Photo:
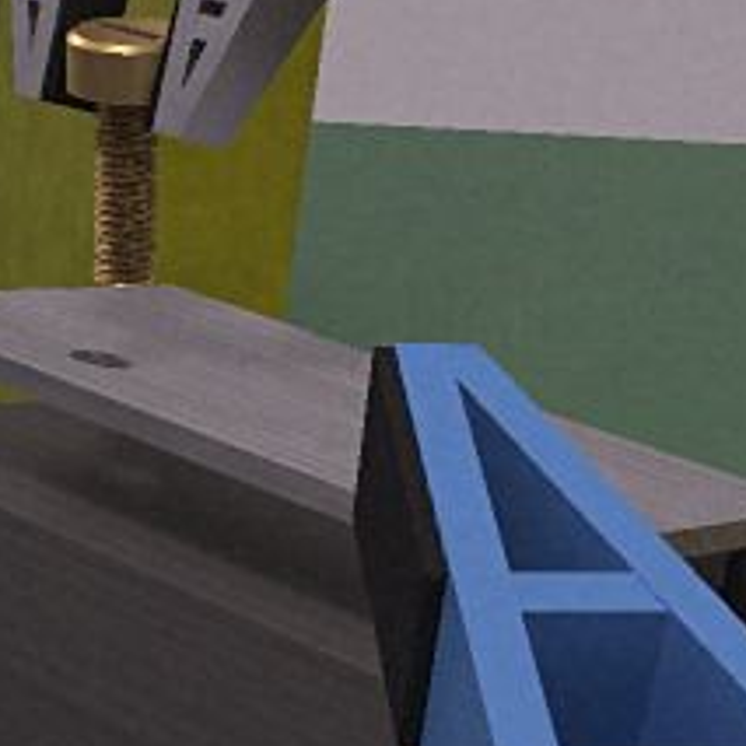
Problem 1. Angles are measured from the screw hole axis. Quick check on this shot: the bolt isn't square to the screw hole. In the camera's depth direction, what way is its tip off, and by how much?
Away from the camera, 10.2°
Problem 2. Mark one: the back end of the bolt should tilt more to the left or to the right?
right
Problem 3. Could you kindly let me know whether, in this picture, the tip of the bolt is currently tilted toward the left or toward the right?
The tip is tilted toward the right.
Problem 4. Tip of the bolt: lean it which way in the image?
Left
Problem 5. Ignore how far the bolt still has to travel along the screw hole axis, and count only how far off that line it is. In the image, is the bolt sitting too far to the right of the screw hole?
Yes
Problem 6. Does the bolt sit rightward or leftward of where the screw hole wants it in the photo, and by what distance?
Rightward, 1 mm
